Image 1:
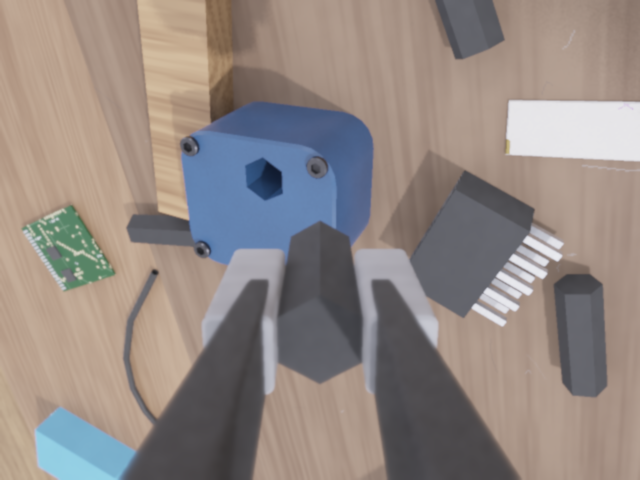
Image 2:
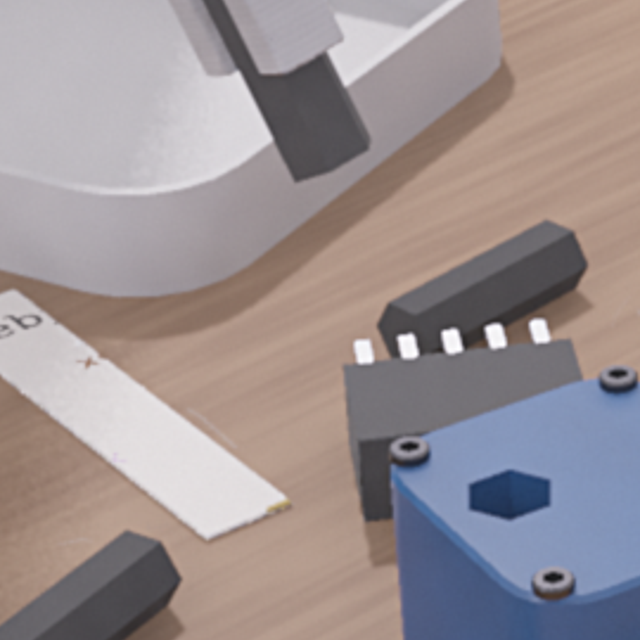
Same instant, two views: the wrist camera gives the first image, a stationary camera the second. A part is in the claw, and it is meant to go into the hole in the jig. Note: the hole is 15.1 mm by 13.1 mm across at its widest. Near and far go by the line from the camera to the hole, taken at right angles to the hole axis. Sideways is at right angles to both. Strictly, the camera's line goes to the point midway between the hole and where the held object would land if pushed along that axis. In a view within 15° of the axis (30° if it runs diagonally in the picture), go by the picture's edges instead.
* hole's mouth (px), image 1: (263, 179)
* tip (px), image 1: (320, 252)
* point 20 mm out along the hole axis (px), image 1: (231, 205)
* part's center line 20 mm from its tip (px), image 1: (320, 286)
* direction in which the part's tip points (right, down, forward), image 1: [0.00, -0.29, 0.96]
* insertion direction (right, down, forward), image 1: [0.39, -0.46, 0.80]
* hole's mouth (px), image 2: (509, 494)
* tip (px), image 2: (333, 161)
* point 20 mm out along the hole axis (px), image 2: (503, 386)
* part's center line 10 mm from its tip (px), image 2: (305, 105)
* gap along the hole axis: 45.1 mm
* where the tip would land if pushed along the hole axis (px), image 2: (352, 403)
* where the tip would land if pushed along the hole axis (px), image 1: (381, 177)
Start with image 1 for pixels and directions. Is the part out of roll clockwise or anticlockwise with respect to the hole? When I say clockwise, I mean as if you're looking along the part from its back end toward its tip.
anticlockwise
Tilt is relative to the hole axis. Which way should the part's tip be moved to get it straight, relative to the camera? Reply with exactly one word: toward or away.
toward
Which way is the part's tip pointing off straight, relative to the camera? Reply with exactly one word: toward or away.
away
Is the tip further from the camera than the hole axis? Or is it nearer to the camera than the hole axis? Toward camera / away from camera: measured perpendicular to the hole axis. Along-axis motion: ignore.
nearer
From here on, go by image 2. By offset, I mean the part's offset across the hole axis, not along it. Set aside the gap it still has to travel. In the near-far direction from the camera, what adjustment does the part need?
Move it nearer the camera.
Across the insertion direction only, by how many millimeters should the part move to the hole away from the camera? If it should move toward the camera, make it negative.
-31.0 mm
